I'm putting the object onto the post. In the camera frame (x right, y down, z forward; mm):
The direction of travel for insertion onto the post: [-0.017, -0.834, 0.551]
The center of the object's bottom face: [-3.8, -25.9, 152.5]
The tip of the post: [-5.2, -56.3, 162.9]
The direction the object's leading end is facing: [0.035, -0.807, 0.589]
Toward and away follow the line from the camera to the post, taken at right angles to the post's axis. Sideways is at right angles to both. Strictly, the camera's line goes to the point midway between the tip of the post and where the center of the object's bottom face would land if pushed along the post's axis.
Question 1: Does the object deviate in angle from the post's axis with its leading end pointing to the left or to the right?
right
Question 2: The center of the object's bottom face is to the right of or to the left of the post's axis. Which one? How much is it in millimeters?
1 mm right
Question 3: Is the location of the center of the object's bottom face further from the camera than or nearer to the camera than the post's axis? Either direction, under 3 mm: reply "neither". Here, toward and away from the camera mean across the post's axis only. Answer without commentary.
further
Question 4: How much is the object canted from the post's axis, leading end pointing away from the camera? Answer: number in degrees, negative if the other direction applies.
3
